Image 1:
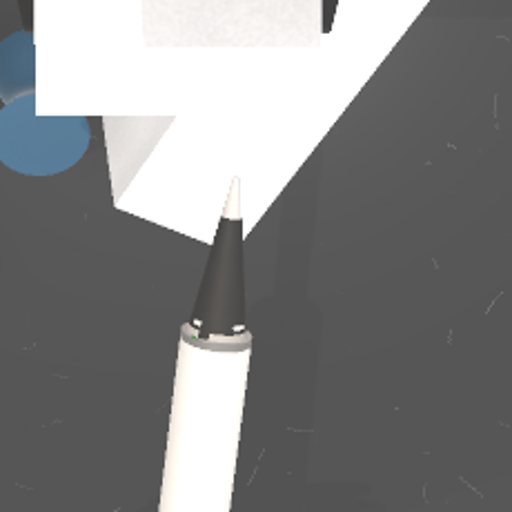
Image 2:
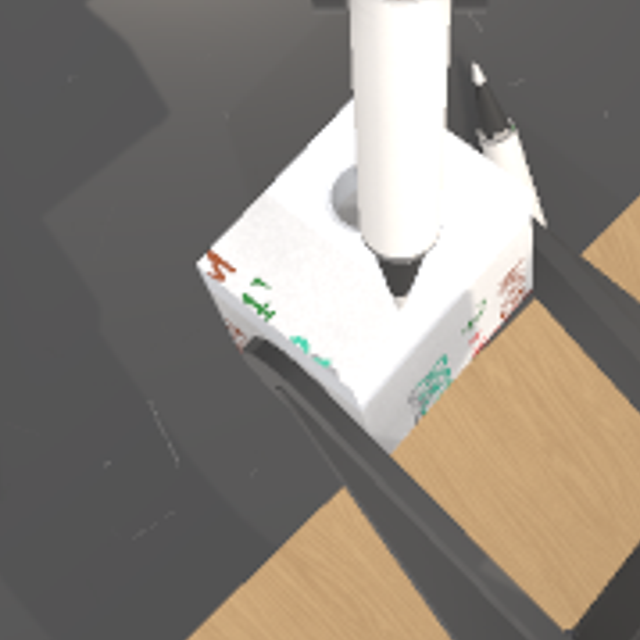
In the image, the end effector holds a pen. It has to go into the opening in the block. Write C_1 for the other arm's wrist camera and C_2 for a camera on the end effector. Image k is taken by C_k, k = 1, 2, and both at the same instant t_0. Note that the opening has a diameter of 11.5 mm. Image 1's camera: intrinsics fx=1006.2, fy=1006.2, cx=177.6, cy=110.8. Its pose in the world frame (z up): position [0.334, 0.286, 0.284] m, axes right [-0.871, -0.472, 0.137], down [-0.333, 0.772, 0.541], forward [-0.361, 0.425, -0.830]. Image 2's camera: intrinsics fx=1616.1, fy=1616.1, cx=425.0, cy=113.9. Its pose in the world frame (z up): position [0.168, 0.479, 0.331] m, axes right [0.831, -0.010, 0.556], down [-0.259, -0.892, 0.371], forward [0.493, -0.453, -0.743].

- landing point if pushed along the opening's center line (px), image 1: [236, 115]
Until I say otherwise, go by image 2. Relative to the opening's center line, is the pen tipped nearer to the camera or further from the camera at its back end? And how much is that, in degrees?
further, 3.7°
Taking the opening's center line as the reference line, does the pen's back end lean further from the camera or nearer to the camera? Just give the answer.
further
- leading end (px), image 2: [400, 305]
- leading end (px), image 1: [236, 177]
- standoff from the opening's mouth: 9.1 mm
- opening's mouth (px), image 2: [367, 191]
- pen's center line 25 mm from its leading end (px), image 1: [215, 343]
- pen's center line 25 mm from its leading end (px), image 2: [400, 219]
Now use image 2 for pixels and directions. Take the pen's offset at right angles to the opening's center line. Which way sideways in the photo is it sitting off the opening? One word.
right
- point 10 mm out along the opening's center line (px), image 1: [149, 162]
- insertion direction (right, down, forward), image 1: [0.00, -0.99, -0.11]
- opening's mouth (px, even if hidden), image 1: [149, 102]
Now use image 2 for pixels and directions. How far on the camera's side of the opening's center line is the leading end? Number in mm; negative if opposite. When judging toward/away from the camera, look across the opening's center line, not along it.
23.0
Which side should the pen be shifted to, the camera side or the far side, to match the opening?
The far side, 23.0 mm.
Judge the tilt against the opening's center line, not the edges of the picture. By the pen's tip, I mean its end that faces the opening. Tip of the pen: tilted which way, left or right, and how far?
5.7° to the left
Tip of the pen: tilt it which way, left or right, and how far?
5.7° to the right
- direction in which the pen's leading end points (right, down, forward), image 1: [0.12, -0.99, -0.10]
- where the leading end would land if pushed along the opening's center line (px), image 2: [405, 328]
